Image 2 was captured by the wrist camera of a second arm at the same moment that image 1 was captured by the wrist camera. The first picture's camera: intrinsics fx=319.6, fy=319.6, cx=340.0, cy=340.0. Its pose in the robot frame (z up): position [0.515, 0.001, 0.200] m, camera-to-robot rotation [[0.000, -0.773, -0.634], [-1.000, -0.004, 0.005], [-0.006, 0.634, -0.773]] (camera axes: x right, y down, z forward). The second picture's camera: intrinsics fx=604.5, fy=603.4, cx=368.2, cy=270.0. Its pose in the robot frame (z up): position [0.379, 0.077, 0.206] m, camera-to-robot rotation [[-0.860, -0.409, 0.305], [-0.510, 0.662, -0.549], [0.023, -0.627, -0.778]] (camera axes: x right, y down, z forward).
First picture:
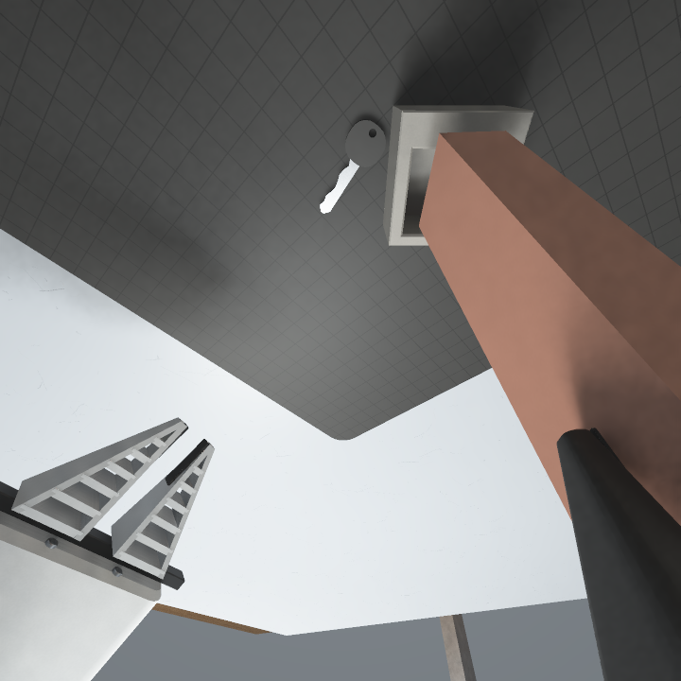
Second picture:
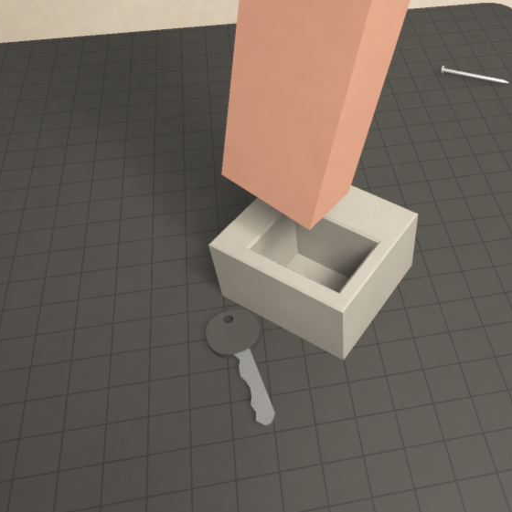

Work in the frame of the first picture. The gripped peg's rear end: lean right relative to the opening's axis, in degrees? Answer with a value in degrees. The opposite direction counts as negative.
8
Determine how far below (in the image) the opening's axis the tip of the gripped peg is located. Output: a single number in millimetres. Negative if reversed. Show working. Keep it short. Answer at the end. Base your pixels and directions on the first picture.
Leading end at (457, 183), opening at (436, 195)
Gap along the axis ≈ 24.4 mm
Pushed straight in, it lands at (443, 170)
Its miss has a component of 25.7 px up in the image
Scale that way ≈ 2.29 px/mm
Offset = 25.7 / 2.29 = 11.2 mm
Answer: -11.2
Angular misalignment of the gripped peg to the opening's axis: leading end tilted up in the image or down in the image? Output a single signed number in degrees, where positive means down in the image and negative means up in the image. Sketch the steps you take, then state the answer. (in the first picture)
Leading end at (457, 183)
50 mm back along its center line: (515, 255)
If it were straight, that would be at (505, 226)
The difference has a component of 32.6 px down in the image
At about 3.4 px/mm, that's 32.6 / 3.4 = 9.6 mm
Its rear end leans asin(9.6 / 50) = 11° that way, so its leading end points up in the image
Answer: -11
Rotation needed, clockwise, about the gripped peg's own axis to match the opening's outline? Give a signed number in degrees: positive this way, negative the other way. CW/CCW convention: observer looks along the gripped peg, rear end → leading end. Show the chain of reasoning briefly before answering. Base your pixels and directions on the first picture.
Across its leading end, its midline runs from (445, 224) to (472, 131)
Matched to the opening, that would run from (445, 224) to (472, 131)
So it's rolled about 0°
Answer: 0
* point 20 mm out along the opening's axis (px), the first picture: (446, 208)
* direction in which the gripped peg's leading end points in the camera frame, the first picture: [-0.13, -0.77, 0.63]
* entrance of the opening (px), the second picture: (314, 244)
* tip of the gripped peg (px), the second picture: (286, 183)
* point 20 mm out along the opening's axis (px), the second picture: (311, 206)
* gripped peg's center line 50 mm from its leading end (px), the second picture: (312, 60)
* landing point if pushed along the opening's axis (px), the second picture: (291, 230)
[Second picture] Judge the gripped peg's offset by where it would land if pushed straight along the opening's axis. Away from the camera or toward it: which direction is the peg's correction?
Toward the camera.
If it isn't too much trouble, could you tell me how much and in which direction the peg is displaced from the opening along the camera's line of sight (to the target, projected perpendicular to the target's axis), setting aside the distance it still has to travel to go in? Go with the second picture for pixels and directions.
8.1 mm away from the camera
